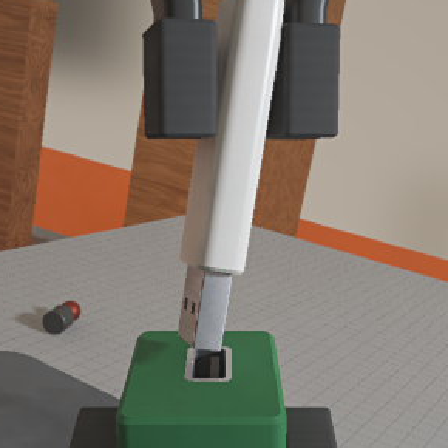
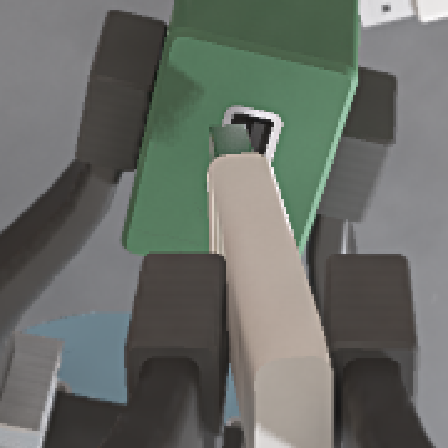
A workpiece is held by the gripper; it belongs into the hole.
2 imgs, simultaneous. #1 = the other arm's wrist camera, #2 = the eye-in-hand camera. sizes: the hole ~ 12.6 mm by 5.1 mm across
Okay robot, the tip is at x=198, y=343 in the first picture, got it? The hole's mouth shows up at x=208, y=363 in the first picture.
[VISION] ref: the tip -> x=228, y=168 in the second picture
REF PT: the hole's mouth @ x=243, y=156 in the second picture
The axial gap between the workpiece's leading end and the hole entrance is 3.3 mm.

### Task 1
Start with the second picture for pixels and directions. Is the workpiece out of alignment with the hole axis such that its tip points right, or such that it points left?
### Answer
Left

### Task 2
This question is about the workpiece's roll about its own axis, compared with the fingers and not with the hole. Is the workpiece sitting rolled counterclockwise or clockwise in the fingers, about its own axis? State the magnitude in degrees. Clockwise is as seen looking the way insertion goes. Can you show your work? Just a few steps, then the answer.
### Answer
Across its tip, its midline runs from x=210, y=169 to x=246, y=166
Square in the fingers, that would run from x=210, y=169 to x=246, y=167
So it's rolled about 0°
So: 0 degrees

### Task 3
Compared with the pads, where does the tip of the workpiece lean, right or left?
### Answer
Left

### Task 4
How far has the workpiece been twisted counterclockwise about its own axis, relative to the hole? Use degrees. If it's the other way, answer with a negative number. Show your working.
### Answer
Across its tip, its midline runs from x=210, y=169 to x=246, y=166
Matched to the hole, that would run from x=210, y=165 to x=246, y=170
So it's rolled about 13° counterclockwise
So: 13

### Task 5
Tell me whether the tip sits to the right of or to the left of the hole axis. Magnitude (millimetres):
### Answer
1.6 mm left

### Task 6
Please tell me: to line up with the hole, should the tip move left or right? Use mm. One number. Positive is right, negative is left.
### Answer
1.6

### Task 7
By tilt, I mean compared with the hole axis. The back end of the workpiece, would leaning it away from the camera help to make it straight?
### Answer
Yes

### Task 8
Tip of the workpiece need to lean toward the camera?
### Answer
Yes
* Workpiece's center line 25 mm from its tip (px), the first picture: x=222, y=183
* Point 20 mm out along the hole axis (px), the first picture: x=208, y=239
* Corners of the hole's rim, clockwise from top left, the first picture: x=194, y=348, x=225, y=348, x=225, y=378, x=191, y=378
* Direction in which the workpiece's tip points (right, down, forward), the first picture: [-0.15, 0.98, 0.13]
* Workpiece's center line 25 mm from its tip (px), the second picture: x=254, y=272
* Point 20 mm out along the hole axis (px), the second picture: x=230, y=260
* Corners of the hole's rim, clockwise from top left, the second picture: x=234, y=111, x=275, y=120, x=252, y=199, x=213, y=190
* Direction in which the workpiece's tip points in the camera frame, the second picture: [-0.16, -0.43, 0.89]
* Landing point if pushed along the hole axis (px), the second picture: x=230, y=152
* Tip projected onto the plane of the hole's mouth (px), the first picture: x=198, y=363

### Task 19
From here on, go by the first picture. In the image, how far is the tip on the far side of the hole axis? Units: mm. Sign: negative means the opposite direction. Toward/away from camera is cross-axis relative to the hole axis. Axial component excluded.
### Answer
0.1
